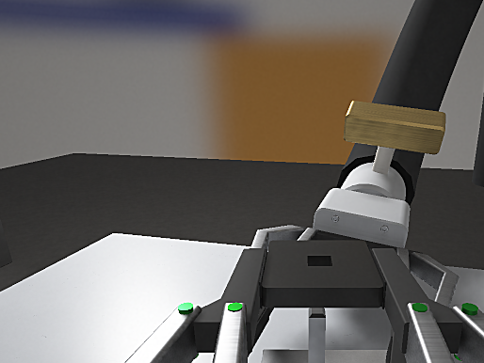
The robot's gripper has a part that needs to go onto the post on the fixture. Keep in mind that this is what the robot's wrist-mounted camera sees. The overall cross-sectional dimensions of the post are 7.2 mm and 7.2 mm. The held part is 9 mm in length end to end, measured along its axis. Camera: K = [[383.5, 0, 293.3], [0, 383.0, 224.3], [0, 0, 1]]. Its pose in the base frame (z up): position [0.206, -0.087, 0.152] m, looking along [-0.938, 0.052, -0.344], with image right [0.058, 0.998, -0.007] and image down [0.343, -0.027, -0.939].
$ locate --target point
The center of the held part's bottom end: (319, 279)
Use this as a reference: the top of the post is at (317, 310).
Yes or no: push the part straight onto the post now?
Yes. It's lined up and straight, so guide it straight on.
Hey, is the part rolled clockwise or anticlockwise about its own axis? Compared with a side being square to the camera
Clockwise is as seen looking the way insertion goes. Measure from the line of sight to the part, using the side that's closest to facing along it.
Anticlockwise
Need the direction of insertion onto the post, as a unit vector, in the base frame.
[0.00, 0.00, -1.00]
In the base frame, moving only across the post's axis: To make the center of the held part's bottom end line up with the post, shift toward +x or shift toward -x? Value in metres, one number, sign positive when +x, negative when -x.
0.0000
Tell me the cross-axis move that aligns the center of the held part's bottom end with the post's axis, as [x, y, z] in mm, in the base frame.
[0.0, -0.7, 0.0]
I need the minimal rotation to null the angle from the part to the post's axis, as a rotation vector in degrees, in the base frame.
[0, 0, 0]
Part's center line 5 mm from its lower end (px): (319, 268)
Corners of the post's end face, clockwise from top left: (311, 307), (322, 307), (322, 313), (311, 313)
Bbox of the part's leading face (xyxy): [261, 256, 382, 308]
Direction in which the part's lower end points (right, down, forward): [0.01, 0.94, 0.35]
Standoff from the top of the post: 0.0152 m
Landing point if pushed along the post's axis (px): (318, 310)
